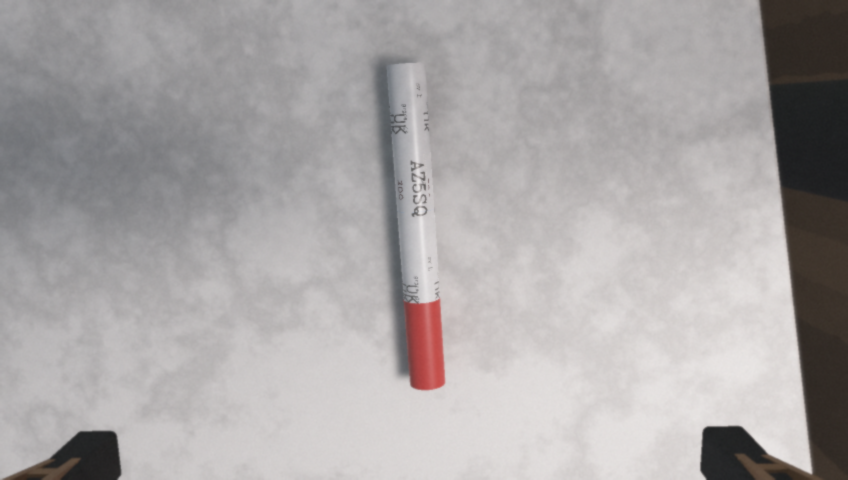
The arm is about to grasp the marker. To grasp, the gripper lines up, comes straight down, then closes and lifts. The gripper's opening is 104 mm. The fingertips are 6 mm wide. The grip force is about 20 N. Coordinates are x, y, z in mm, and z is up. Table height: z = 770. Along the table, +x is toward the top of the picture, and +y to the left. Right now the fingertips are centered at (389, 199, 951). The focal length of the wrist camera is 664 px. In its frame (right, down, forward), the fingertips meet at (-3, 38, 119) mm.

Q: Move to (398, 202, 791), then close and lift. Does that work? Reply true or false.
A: false
